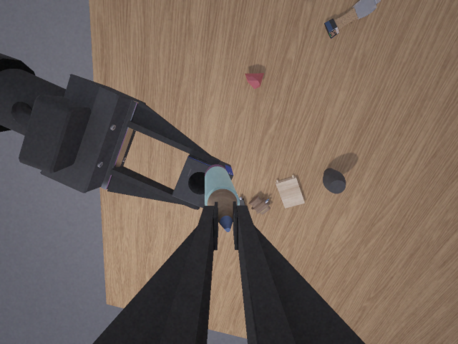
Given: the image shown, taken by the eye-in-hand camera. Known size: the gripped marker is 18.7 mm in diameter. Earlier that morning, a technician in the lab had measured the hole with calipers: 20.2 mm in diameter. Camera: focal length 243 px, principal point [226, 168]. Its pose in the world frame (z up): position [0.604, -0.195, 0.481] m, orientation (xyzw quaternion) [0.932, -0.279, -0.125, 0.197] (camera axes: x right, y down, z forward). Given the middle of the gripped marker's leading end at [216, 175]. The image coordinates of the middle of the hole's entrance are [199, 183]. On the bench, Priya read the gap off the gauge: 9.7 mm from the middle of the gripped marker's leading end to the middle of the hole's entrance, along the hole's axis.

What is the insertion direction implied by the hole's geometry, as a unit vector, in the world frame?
[-0.27, -0.13, -0.95]
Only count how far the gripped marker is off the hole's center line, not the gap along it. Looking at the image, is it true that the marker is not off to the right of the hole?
No
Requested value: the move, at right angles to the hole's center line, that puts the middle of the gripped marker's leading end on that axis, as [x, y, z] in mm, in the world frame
[-16.4, 1.0, 4.5]
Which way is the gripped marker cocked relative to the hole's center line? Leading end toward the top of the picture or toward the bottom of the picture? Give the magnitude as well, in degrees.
down, 0.4°
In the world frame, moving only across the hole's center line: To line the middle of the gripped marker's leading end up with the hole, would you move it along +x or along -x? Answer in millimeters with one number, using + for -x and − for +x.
+16.4
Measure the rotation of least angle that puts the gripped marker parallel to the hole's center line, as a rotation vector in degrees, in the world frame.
[-1, -3, 1]
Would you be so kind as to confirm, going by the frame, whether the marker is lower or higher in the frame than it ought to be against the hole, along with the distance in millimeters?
Higher, 9.0 mm
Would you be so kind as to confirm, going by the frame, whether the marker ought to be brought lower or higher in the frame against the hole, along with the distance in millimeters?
Lower, 9.0 mm
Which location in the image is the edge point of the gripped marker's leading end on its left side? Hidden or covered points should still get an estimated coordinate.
[206, 175]
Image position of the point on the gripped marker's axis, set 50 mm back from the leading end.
[220, 192]
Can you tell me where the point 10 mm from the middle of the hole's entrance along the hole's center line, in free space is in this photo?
[198, 186]
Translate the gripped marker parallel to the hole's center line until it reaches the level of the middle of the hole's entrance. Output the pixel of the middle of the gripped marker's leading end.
[216, 173]
